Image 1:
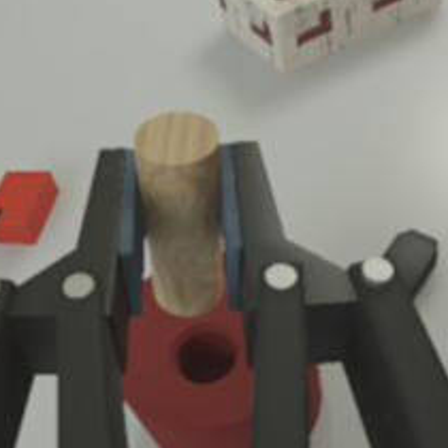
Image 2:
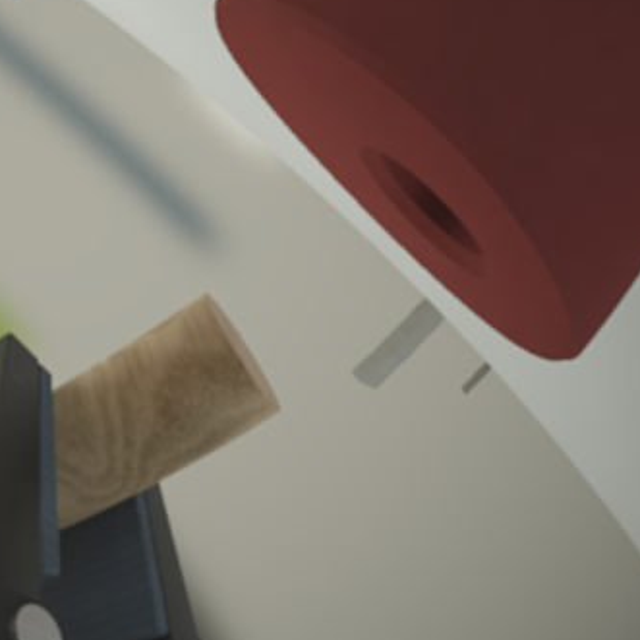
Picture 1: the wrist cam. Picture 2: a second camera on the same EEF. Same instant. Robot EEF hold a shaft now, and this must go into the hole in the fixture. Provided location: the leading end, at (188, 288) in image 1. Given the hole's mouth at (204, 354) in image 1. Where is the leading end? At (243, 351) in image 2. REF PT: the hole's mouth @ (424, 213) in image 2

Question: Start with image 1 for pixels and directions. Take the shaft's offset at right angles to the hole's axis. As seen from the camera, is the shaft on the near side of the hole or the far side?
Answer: far

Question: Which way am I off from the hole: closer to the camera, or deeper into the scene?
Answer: Deeper into the scene.

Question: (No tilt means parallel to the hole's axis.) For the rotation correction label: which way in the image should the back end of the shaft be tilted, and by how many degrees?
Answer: Left, 10°

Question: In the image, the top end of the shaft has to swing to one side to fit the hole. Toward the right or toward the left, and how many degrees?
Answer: Toward the left, 10°
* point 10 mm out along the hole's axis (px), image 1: (196, 334)
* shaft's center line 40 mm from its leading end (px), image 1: (177, 154)
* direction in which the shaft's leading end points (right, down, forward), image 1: [0.05, 0.73, 0.68]
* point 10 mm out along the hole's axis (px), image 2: (359, 284)
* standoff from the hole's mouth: 23.8 mm
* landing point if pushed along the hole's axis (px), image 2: (398, 193)
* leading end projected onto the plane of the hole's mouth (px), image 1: (208, 340)

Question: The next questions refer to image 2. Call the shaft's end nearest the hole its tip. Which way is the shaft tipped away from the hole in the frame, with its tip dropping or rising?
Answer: dropping

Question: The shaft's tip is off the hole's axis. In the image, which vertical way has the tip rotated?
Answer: Down
